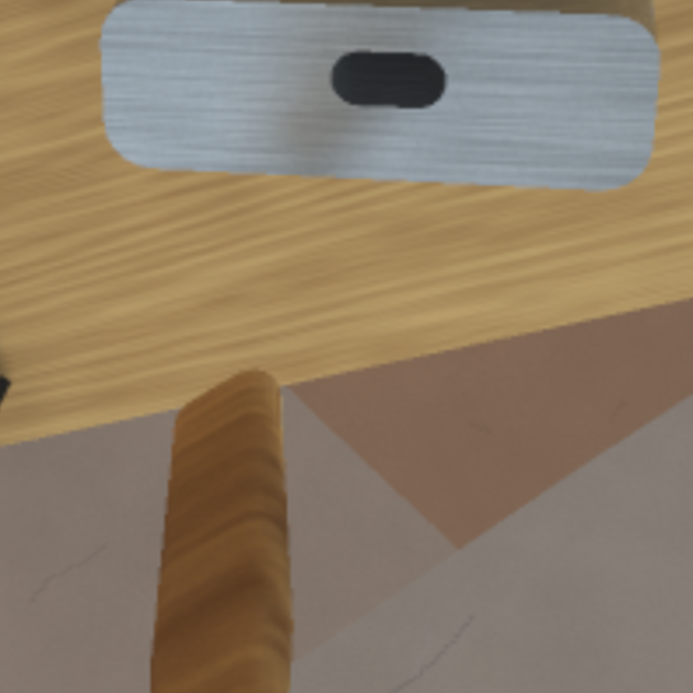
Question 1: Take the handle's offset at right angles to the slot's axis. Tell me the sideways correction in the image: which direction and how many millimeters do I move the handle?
Right, 8 mm
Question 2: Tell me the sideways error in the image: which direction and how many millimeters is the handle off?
Left, 8 mm
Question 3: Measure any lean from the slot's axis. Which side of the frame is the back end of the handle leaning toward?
Right
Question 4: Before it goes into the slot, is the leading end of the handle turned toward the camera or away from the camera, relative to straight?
away
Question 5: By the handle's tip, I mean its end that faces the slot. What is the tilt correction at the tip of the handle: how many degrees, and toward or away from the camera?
13° toward the camera
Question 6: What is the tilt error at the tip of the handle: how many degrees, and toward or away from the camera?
13° away from the camera
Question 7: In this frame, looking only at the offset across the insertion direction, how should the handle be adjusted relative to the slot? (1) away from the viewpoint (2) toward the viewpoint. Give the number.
2
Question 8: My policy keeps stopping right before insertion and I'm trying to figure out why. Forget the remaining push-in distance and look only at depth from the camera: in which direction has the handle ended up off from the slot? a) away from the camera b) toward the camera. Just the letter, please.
a
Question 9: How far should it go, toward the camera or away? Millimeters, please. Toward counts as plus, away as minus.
+27 mm
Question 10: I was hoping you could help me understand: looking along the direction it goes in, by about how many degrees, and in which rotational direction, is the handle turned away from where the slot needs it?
31° counterclockwise
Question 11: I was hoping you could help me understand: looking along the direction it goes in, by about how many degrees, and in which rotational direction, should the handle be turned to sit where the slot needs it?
31° clockwise
